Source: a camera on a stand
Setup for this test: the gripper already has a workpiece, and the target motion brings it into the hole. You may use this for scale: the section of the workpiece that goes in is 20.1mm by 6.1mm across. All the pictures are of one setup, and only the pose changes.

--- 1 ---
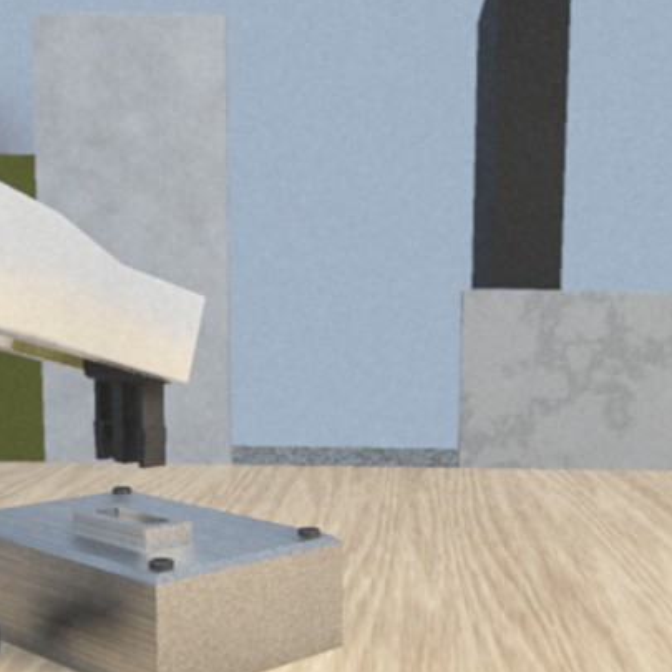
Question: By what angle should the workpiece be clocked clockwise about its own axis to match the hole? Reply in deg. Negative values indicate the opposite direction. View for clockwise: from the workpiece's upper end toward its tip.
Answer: 0
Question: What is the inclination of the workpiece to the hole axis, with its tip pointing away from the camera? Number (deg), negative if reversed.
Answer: 0
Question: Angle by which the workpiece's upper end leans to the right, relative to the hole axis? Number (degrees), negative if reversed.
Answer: 0
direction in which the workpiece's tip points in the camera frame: [-0.01, 0.99, 0.15]

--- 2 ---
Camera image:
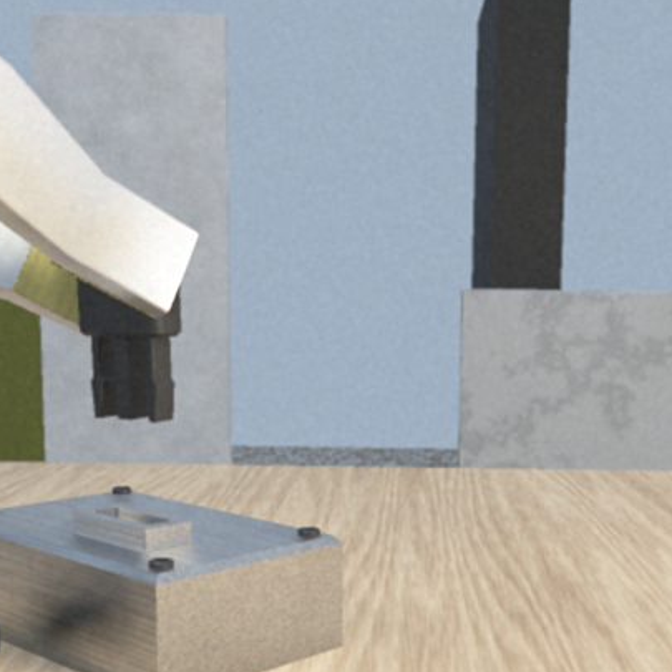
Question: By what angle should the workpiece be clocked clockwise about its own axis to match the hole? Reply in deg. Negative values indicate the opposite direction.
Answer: +11
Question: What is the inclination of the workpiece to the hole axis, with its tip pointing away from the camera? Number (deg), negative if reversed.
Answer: 0
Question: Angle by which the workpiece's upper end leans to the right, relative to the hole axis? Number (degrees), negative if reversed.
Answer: -1
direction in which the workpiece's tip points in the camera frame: [0.01, 0.99, 0.16]

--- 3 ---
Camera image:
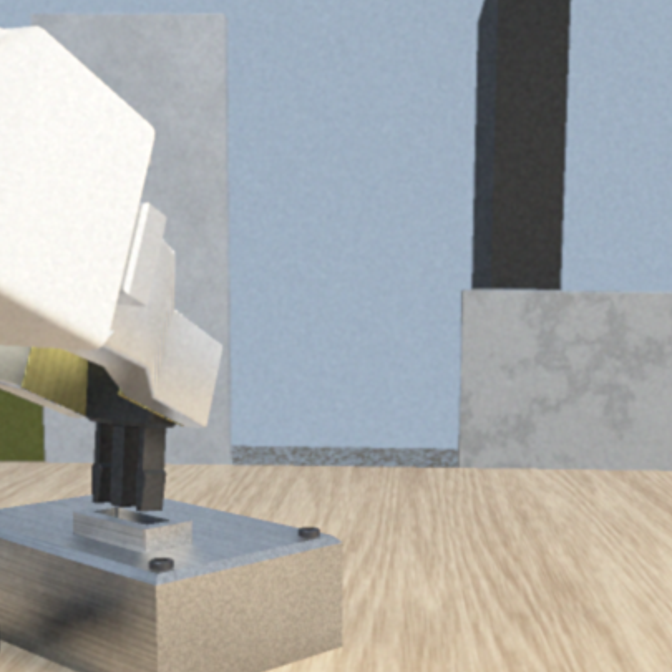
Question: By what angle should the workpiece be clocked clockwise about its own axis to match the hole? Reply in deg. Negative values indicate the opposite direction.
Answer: +1
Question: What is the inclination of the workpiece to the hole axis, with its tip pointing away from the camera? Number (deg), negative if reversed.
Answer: -5
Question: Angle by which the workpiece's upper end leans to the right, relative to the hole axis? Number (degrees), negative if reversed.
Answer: +4
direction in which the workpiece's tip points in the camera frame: [-0.06, 1.00, 0.06]
